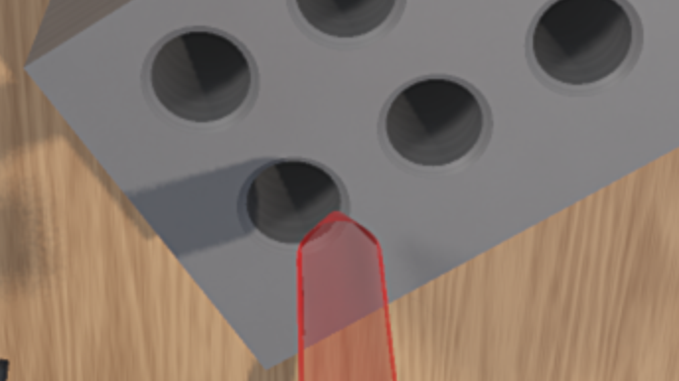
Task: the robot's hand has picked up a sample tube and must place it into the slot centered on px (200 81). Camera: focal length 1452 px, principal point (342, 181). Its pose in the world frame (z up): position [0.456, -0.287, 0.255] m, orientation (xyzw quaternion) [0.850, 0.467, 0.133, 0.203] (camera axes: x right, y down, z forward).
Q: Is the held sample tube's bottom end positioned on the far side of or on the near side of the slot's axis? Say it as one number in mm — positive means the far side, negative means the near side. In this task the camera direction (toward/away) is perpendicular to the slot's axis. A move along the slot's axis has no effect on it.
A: +14.6
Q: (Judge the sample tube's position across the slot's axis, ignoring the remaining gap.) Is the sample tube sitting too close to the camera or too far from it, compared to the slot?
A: Too far
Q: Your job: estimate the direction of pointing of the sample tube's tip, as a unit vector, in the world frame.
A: [0.00, 0.00, -1.00]
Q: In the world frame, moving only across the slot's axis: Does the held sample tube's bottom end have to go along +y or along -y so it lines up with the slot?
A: -y
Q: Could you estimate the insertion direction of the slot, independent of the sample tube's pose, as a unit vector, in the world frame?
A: [0.00, 0.00, -1.00]
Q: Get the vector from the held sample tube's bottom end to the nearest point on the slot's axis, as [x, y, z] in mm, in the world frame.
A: [-23.3, -8.2, 0.0]
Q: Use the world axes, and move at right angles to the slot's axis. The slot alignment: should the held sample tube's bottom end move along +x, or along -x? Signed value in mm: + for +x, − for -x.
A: -23.3
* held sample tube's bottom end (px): (336, 220)
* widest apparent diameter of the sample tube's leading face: 20 px
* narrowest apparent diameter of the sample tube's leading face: 18 px
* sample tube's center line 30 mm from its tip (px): (345, 340)
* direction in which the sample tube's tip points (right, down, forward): [-0.04, -0.47, 0.88]
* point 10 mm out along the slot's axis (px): (196, 110)
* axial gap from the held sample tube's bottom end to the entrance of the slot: 14.3 mm
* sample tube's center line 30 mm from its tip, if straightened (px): (345, 340)
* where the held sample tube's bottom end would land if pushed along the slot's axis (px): (333, 173)
